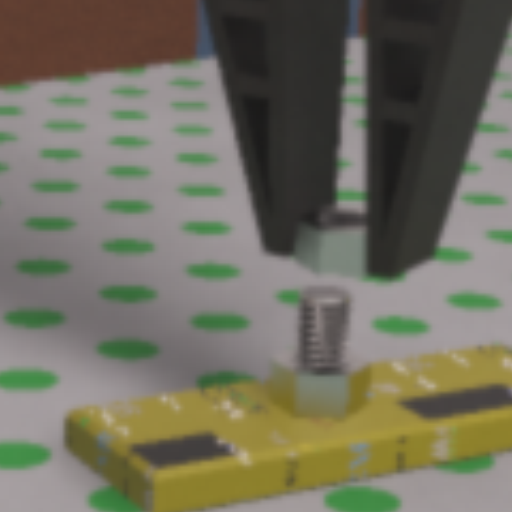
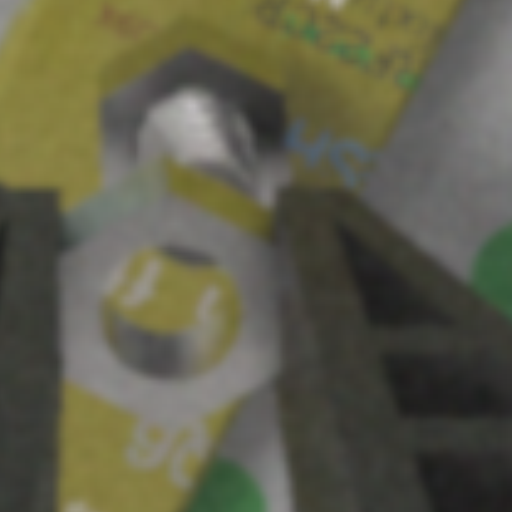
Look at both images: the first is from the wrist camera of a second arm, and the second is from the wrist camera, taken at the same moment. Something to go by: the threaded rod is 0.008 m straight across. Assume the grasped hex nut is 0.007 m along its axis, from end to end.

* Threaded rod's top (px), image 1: (325, 292)
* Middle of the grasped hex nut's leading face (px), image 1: (345, 264)
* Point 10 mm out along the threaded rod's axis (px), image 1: (329, 226)
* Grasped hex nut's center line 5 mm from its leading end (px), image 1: (346, 231)
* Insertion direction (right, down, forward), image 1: [-0.07, 0.98, 0.20]
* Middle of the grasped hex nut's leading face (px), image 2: (167, 266)
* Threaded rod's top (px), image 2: (201, 213)
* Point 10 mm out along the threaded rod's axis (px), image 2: (208, 286)
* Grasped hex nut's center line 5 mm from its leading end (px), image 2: (170, 300)
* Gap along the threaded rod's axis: 0.0044 m
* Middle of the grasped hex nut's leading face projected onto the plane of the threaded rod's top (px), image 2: (165, 235)
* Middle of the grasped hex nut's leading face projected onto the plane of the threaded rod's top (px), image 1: (344, 293)

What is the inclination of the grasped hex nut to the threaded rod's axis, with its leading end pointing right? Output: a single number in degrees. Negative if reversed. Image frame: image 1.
2

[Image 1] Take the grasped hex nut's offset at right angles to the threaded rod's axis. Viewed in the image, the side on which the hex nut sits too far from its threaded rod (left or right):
Right

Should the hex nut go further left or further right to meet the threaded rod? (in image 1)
left
